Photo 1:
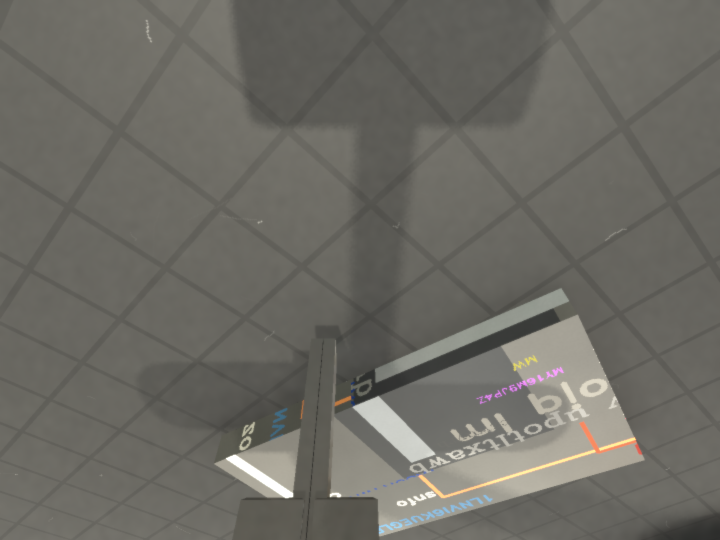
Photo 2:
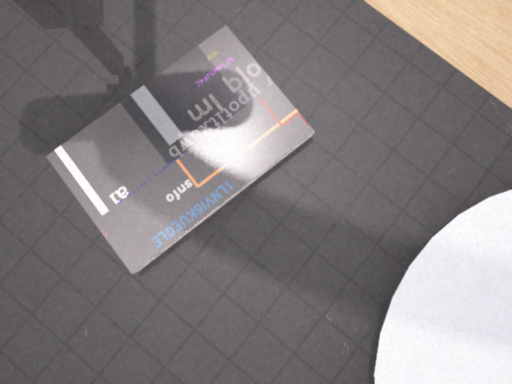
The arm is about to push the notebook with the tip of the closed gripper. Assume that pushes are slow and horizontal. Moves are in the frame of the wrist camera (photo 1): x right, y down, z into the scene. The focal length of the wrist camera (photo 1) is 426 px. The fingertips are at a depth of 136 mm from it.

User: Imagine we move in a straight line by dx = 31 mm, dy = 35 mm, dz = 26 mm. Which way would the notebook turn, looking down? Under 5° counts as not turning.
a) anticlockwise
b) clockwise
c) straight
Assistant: c

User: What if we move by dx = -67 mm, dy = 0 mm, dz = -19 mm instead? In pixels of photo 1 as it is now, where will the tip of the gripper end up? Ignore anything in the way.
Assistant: [75, 363]

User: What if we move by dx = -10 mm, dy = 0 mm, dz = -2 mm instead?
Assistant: [293, 351]
